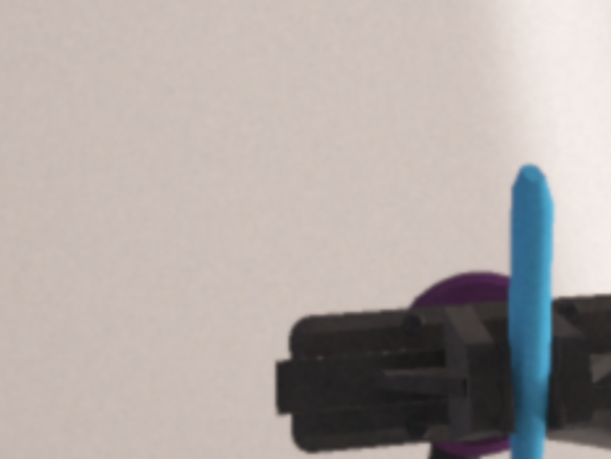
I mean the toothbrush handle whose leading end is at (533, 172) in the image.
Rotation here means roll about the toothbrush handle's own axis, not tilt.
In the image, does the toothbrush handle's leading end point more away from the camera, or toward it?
Toward
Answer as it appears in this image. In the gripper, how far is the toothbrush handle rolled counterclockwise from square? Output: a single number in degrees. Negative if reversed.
13
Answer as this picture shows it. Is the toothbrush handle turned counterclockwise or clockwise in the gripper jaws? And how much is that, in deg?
Counterclockwise, 13°
